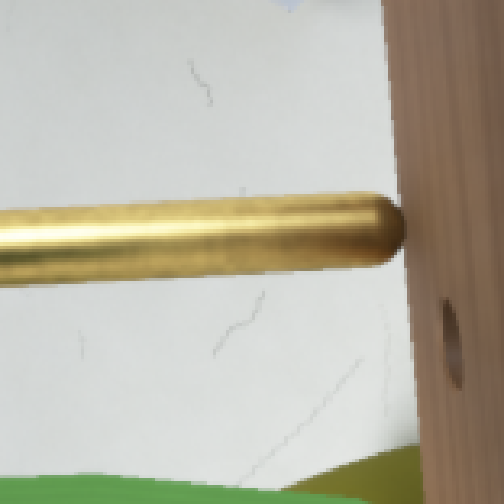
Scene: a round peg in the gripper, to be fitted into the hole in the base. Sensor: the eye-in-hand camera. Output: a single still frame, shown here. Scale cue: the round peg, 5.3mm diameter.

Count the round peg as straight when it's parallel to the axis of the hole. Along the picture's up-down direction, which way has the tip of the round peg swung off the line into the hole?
Downward
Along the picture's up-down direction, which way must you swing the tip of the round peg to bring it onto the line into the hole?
Upward
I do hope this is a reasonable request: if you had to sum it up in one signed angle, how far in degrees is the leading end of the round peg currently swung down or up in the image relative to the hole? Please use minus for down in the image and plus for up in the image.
-2°
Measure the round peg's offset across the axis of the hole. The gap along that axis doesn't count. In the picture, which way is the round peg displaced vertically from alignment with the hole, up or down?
Up
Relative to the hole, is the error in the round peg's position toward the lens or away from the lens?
Away from the lens
